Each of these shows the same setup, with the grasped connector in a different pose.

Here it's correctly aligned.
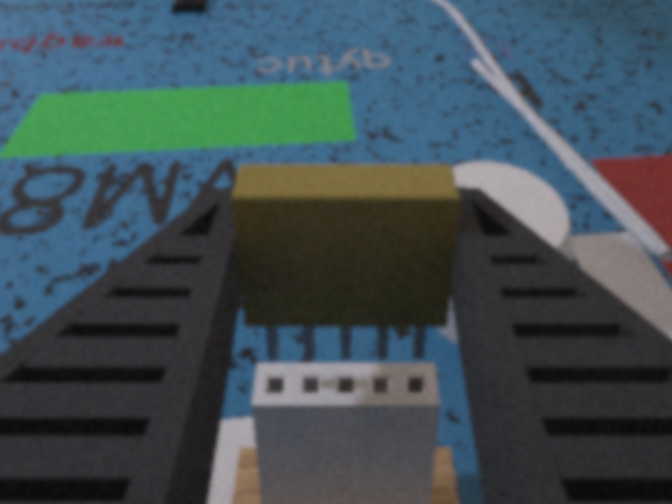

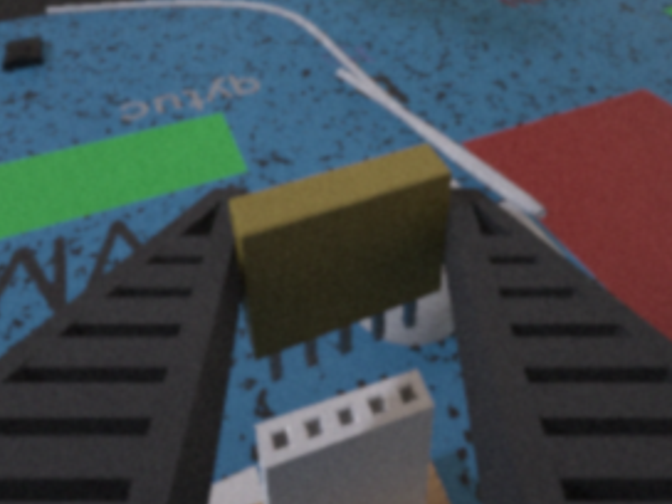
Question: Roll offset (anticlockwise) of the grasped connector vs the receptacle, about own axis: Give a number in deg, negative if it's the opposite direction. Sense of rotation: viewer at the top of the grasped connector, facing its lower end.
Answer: 3
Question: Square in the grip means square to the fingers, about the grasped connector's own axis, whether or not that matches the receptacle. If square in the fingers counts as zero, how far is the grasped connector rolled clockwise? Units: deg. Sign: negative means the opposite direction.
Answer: -22
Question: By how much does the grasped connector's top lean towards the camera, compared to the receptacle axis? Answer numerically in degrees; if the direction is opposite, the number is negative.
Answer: 3
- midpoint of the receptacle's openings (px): [346, 415]
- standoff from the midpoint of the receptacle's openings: 14.6 mm

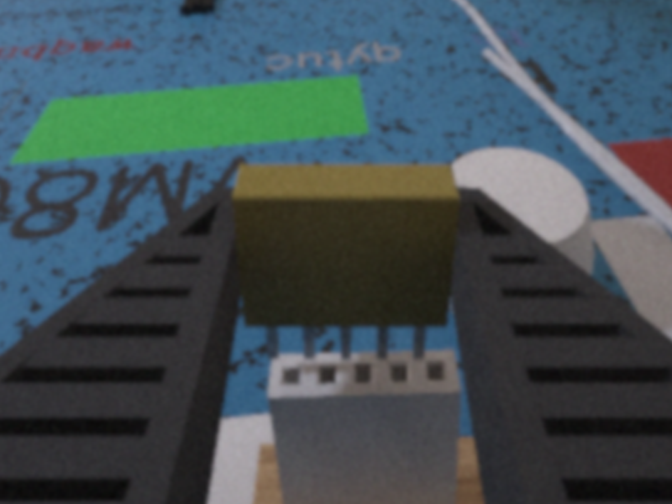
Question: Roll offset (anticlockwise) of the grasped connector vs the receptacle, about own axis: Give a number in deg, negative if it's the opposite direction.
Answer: 0
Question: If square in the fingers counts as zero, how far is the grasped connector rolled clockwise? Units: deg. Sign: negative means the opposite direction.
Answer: 0
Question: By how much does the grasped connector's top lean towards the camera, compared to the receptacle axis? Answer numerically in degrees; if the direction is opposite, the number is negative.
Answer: 0
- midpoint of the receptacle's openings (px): [363, 372]
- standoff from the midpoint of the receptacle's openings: 2.9 mm

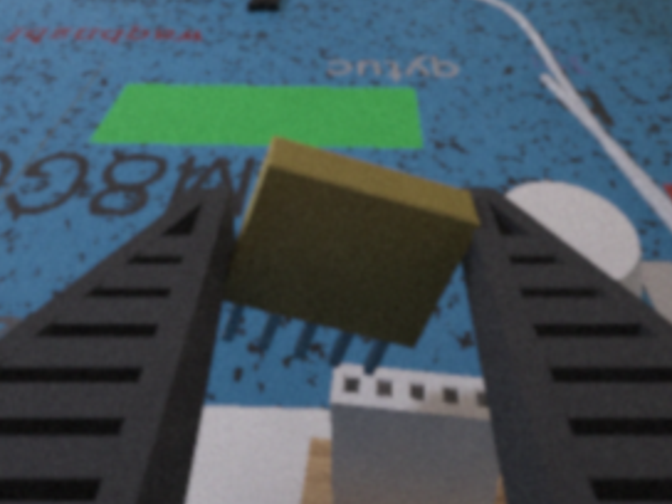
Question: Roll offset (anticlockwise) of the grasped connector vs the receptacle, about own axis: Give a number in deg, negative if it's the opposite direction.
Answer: 6
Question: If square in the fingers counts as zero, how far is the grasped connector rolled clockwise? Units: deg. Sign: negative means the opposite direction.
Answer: -1
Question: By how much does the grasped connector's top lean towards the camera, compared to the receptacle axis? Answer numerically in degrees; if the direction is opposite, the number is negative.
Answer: -5
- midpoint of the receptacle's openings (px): [418, 391]
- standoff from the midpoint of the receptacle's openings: 14.2 mm

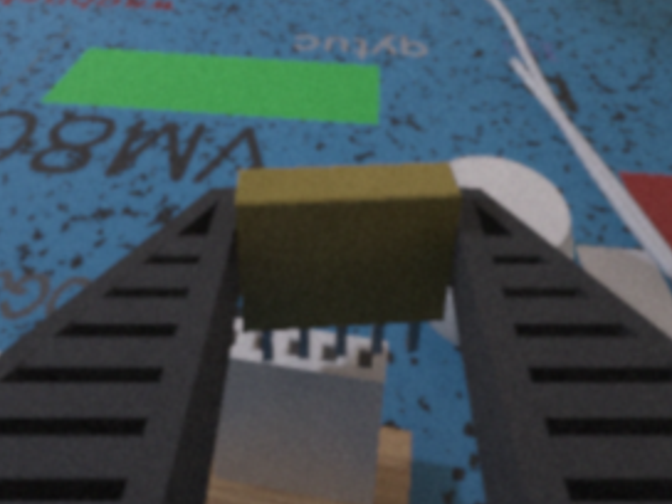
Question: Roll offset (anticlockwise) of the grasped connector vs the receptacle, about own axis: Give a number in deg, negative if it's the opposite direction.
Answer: 14
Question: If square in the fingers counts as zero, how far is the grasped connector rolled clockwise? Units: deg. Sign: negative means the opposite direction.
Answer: -5
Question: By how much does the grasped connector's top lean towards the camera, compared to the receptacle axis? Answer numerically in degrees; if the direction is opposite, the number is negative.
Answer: 0
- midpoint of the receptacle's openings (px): [296, 347]
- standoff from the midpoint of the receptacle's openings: 2.8 mm

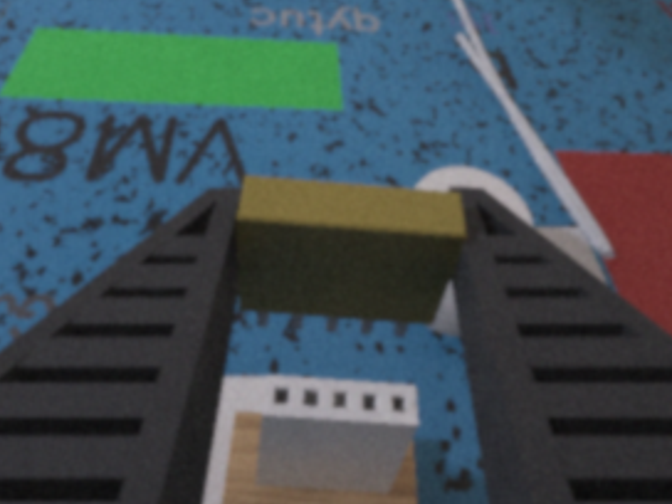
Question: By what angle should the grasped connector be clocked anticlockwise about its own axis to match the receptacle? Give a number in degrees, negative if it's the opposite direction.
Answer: 0
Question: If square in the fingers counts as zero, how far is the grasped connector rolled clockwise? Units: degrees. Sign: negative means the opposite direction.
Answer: 1
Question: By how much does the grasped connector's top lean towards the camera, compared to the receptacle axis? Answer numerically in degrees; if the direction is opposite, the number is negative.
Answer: 3
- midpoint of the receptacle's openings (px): [341, 399]
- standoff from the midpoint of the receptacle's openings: 24.6 mm

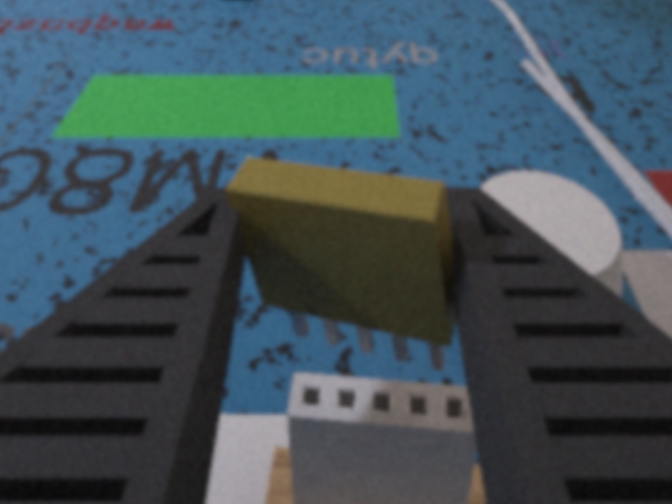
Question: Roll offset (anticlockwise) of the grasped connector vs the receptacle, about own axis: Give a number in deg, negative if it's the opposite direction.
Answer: -15
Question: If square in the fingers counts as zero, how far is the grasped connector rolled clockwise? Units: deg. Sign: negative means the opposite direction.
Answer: 20
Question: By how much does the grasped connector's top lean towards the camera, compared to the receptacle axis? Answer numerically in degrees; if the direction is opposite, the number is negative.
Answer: 2
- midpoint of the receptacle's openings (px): [382, 401]
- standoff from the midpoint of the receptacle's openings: 7.2 mm

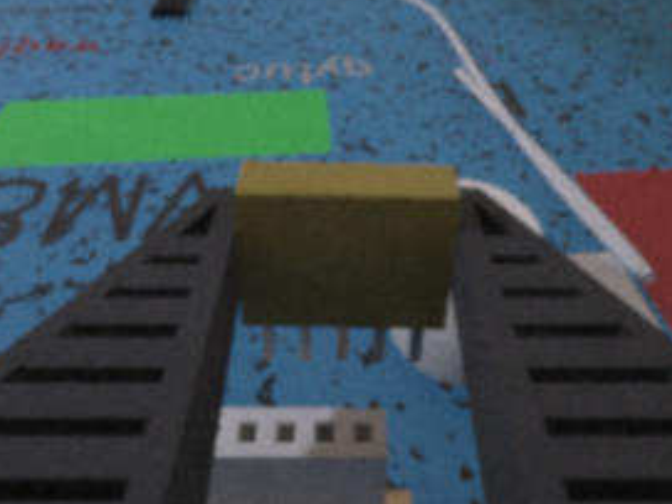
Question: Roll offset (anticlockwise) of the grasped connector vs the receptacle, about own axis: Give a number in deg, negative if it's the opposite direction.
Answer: 0
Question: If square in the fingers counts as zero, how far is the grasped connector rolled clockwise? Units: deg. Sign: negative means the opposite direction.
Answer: 0
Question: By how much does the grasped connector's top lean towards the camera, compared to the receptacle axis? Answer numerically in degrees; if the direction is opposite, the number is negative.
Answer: -1
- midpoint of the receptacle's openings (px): [286, 431]
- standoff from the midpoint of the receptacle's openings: 5.3 mm
